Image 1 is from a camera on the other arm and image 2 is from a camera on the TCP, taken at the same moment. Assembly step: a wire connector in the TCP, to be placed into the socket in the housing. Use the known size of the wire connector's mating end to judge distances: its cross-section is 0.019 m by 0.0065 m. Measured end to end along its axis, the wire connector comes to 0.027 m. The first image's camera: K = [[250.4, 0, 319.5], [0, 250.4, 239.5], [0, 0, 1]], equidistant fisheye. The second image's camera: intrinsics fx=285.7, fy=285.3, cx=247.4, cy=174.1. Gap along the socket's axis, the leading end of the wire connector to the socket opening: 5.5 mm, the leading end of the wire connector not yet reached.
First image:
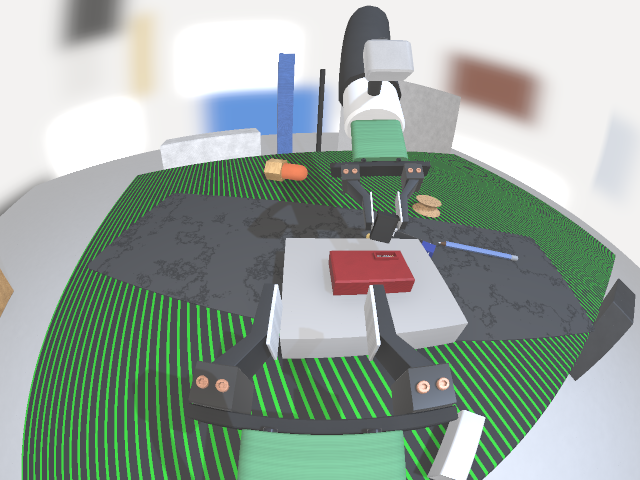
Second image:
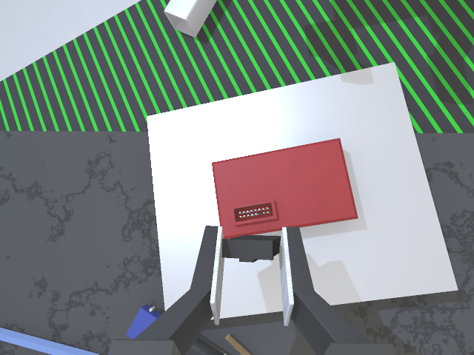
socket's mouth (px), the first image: (386, 254)
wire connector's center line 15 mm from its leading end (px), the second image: (255, 245)
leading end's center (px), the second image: (264, 242)
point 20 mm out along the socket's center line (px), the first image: (390, 235)
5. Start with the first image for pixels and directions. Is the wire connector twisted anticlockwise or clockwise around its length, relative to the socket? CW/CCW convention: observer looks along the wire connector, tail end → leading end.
clockwise
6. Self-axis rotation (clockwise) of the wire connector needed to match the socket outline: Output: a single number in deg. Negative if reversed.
-9
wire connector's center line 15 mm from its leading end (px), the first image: (384, 226)
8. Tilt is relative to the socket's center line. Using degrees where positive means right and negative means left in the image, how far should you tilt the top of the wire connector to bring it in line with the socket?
-8°
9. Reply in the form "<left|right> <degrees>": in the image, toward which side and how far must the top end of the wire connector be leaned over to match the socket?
left 8
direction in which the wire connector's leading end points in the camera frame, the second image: [0.31, 0.13, 0.94]
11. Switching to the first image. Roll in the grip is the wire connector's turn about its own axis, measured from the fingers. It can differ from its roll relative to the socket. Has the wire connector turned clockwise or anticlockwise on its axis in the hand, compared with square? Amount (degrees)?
1 degree anticlockwise
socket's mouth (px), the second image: (253, 212)
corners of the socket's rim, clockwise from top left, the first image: (374, 252), (394, 252), (397, 256), (376, 256)
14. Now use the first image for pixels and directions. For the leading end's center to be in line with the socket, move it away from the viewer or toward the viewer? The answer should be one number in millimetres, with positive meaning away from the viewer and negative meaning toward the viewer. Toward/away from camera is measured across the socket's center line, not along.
-12.3
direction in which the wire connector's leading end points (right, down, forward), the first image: [-0.21, 0.82, 0.54]
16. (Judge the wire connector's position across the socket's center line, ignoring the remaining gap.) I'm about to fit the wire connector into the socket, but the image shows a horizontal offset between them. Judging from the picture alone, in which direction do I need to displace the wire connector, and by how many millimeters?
Right, 9.2 mm.
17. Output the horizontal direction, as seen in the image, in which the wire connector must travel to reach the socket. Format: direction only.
right
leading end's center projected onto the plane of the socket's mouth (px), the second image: (265, 241)
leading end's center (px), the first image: (379, 239)
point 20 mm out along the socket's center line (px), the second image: (246, 210)
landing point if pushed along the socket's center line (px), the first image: (378, 244)
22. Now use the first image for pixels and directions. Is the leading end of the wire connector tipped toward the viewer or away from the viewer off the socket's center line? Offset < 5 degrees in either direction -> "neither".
neither
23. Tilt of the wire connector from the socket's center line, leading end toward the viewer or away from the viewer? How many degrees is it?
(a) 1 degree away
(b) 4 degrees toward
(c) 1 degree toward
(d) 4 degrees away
b
